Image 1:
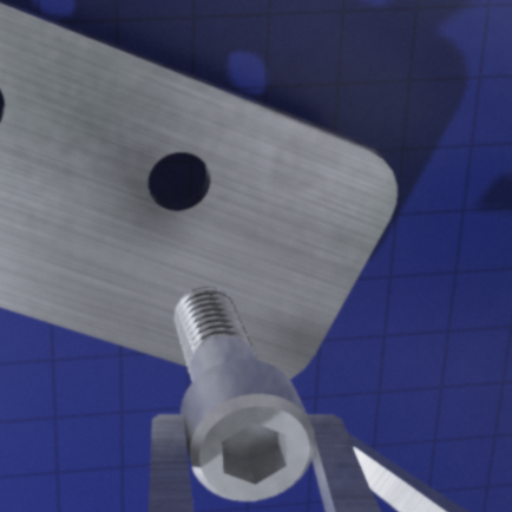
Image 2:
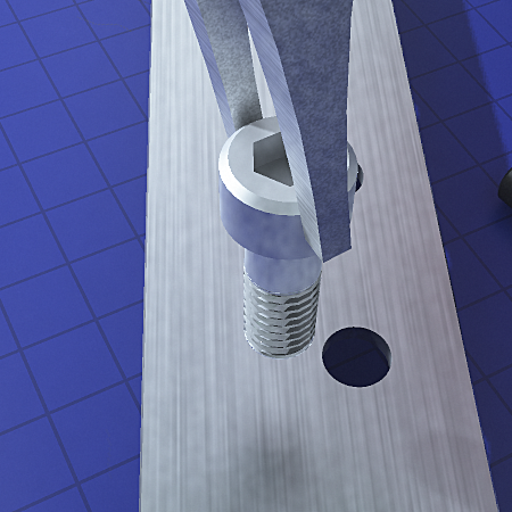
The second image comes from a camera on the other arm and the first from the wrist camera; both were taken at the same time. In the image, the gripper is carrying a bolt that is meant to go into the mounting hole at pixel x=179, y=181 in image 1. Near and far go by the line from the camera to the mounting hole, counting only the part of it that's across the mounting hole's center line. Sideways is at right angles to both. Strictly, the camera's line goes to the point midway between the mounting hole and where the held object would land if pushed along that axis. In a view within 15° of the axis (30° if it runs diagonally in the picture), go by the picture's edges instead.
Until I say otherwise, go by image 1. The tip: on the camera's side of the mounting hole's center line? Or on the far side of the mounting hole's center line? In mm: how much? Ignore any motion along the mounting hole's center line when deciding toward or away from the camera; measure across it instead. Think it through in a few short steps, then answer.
Image 1: tip at (204, 313), mounting hole at (179, 181)
Image 2: tip at (279, 331), mounting hole at (356, 356)
Let g be the gap along the axis, d the offset away from image 1's camera, and s the offset to the right in image 1
s ≈ -6.0 mm
In image 1 it looks 24.3 mm out along the axis: 0.43 g + 0.9 d + 0.03 s = 24.3
In image 2 it looks 1.8 mm out along the axis: 0.52 g - 0.75 d - 0.41 s = 1.8
Solving: g = 22.5 mm, d = 16.5 mm
So: Far side, 16.5 mm
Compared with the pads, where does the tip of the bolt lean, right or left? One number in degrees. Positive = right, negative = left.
-5
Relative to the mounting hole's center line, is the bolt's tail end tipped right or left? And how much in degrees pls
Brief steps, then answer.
Tip at (204, 313)
30 mm back along its center line: (239, 410)
If it were straight, that would be at (245, 413)
The difference has a component of 4.7 px left
At about 6.4 px/mm, that's 4.7 / 6.4 = 0.7 mm
Its tail end leans asin(0.7 / 30) = 1° that way, so its tip points right
So: Left, 1 deg
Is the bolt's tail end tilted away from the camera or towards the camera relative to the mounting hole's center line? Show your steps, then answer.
Tip at (204, 313)
30 mm back along its center line: (239, 410)
If it were straight, that would be at (245, 413)
The difference has a component of 5.3 px towards the camera
At about 5.26 px/mm, that's 5.3 / 5.26 = 1.0 mm
Its tail end leans asin(1.0 / 30) = 2° that way, so its tip points away from the camera
So: Towards
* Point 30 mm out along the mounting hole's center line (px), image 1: (211, 248)
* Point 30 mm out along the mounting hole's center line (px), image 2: (373, 261)
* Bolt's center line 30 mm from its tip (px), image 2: (286, 208)
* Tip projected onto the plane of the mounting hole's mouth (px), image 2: (276, 397)
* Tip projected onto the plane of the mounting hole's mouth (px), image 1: (182, 258)
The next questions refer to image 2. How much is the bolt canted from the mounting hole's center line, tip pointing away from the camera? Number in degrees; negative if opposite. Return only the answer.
-2
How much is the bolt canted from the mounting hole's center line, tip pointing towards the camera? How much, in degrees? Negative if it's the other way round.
+2
